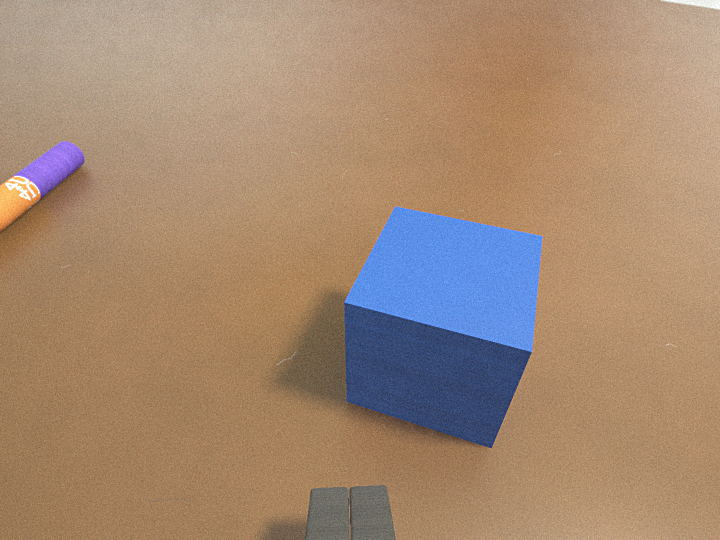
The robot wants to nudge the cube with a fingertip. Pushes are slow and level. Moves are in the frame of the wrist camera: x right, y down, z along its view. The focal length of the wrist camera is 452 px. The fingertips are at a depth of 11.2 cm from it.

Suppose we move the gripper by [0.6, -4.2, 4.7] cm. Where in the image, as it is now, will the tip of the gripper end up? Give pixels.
[370, 311]

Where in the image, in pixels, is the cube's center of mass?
[441, 321]

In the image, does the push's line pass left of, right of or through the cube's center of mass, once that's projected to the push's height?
Left of it

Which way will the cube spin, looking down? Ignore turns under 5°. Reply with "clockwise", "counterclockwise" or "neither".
clockwise

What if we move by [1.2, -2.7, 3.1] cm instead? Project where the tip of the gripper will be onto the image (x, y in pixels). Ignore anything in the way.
[389, 363]

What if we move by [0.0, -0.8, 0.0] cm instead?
[349, 466]
